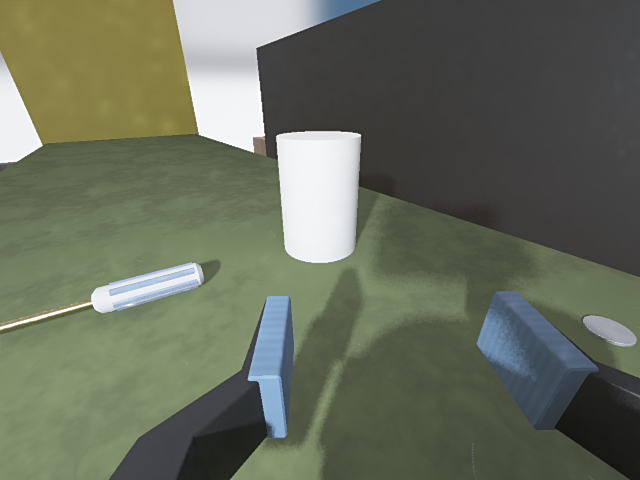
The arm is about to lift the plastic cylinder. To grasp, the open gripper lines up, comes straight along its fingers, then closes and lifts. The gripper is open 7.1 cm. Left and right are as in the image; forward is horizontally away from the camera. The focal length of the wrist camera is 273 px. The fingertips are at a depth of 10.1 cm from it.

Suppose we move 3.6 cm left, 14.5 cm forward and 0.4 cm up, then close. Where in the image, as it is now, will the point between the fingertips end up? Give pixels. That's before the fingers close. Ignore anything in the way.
[307, 193]

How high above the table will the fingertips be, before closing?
5.3 cm

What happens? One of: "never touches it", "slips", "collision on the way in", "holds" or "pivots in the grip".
collision on the way in
